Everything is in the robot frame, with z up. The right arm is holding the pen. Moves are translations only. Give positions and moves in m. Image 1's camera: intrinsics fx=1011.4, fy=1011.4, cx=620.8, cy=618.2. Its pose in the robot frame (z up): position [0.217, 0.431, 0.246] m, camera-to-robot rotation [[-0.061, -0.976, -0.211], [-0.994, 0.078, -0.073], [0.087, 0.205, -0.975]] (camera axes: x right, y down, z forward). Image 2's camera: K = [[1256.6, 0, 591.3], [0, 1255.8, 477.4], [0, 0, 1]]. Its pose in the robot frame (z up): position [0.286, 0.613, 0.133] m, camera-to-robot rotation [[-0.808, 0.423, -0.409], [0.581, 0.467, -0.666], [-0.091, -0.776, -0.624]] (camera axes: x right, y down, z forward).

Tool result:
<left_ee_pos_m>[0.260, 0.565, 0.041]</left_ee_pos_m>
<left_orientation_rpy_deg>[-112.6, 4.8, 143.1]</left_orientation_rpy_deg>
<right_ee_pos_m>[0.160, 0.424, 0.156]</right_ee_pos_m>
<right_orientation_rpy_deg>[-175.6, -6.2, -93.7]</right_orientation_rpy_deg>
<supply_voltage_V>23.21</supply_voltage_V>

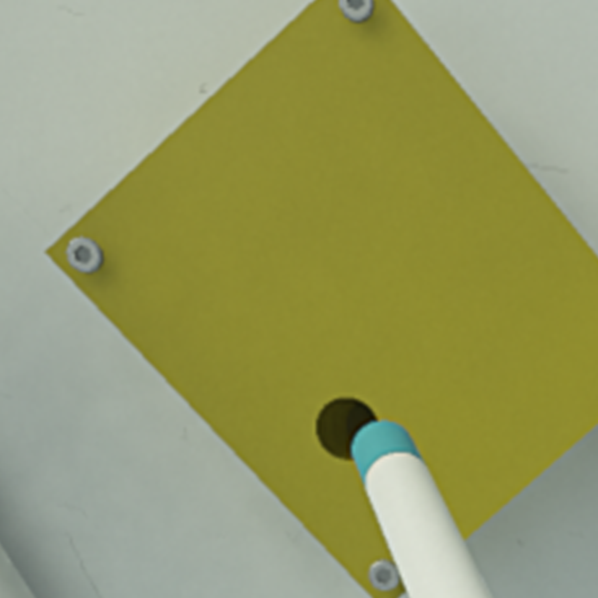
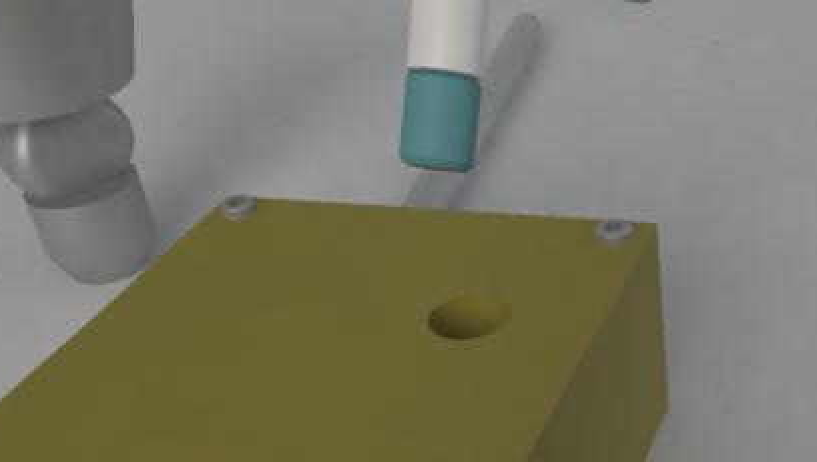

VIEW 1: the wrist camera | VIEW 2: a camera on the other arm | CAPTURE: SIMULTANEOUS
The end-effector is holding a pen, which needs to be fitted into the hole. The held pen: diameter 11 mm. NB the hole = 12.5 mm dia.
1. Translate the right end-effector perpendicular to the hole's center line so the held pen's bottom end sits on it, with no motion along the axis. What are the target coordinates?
[0.163, 0.433, 0.156]
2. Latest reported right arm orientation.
[-175.6, -6.2, -93.7]
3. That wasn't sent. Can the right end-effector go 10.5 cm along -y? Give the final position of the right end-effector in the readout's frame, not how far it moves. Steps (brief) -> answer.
Now at [0.160, 0.424, 0.156]
Move by [0.000, -0.105, 0.000]
x: 0.160 + 0.000 = 0.160
y: 0.424 - 0.105 = 0.319
z: 0.156 + 0.000 = 0.156
=> [0.160, 0.319, 0.156]
